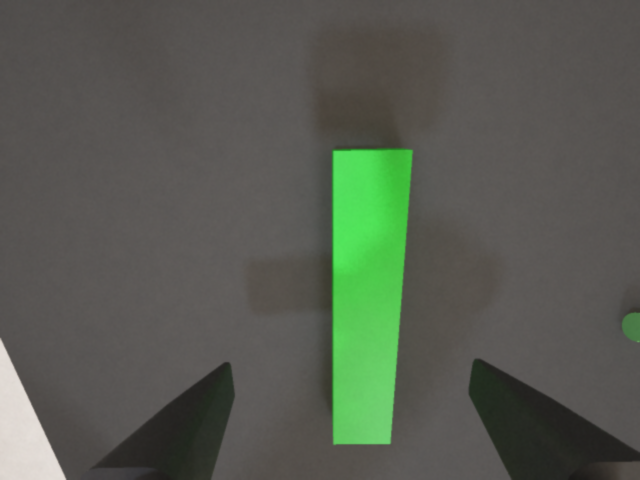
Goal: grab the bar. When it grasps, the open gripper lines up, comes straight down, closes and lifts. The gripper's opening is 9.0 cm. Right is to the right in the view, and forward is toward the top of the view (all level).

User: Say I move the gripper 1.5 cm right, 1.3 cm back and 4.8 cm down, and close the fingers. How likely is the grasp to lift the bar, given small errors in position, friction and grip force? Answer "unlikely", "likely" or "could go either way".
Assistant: could go either way

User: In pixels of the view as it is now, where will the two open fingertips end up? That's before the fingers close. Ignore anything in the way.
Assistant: (286, 332) and (454, 330)

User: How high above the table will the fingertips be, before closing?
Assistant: 1.8 cm
